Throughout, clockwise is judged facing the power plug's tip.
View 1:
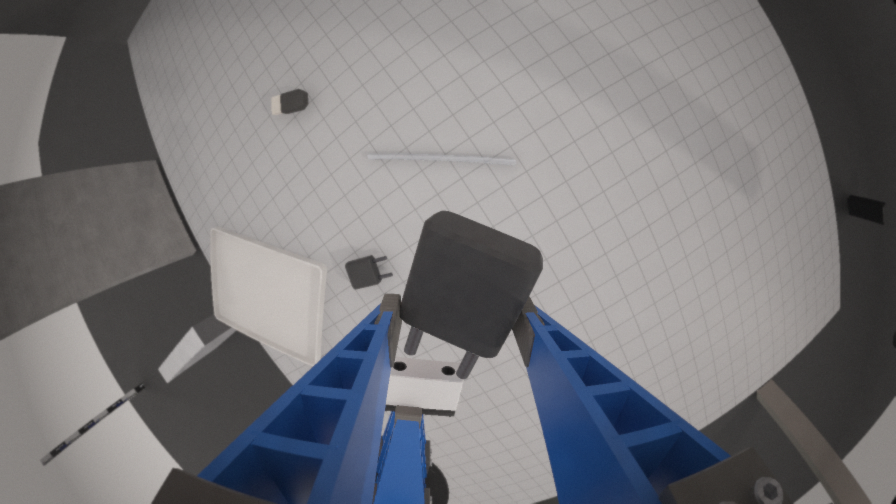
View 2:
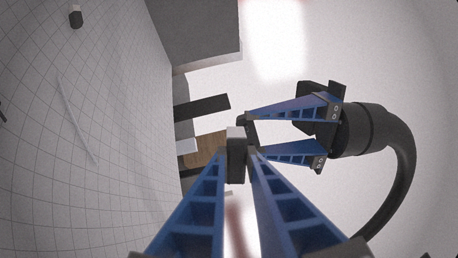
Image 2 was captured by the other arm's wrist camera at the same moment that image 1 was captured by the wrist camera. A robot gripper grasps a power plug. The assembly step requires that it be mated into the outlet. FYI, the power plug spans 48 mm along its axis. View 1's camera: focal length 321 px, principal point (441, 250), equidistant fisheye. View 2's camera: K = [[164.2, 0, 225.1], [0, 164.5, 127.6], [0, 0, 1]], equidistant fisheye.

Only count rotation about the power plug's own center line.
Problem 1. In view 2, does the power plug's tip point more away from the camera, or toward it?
Toward

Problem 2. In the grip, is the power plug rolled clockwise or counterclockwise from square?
Counterclockwise
